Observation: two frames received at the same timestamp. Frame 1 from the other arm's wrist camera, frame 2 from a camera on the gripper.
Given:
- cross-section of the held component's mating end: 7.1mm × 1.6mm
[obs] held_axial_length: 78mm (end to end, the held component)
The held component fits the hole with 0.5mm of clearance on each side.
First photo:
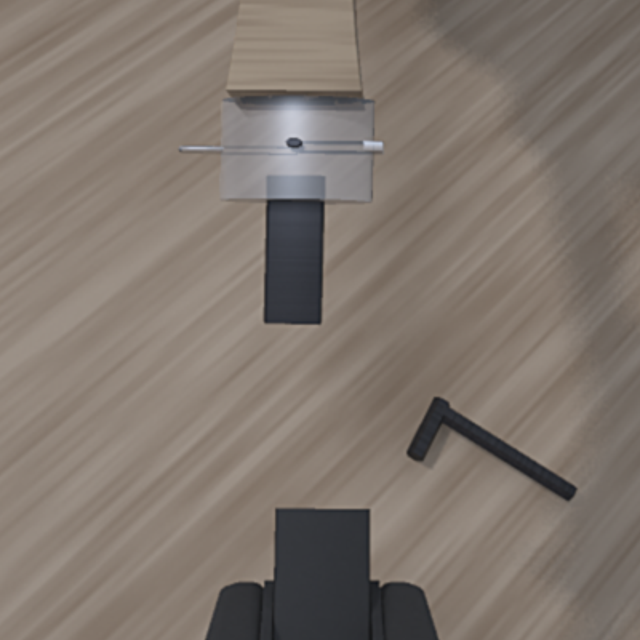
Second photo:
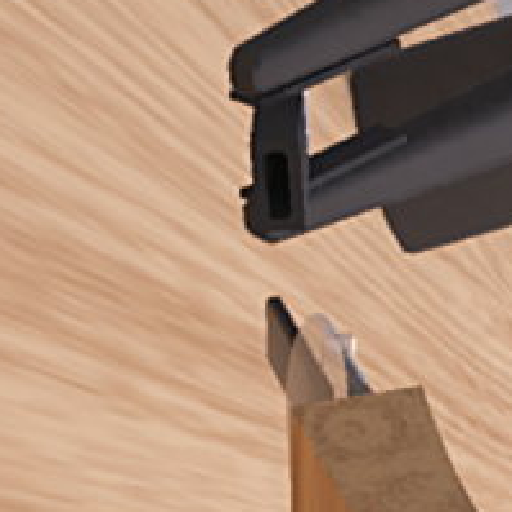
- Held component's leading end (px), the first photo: (292, 324)
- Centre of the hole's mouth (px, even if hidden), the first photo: (323, 511)
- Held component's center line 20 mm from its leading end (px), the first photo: (296, 157)
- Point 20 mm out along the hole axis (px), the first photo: (324, 345)
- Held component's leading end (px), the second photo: (273, 327)
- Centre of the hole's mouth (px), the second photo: (277, 186)
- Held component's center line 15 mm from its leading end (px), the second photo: (316, 406)
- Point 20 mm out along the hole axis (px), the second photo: (269, 279)
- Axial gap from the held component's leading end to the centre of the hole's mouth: 22.5 mm
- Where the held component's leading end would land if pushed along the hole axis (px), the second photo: (281, 219)
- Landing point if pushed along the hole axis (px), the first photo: (289, 511)

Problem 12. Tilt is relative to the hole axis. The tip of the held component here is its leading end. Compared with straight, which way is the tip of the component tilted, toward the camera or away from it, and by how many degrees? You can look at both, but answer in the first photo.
Away from the camera, 17°

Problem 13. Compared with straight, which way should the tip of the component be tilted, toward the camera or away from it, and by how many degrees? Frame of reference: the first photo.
Toward the camera, 17°

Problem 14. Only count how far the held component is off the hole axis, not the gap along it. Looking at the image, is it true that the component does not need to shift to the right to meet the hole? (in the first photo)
No

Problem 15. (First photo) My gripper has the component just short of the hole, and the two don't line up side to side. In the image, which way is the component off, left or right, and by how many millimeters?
Left, 3.9 mm

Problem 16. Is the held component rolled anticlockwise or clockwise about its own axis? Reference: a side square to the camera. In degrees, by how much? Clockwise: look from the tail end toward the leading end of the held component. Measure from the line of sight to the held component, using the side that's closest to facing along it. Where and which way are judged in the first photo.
6° clockwise
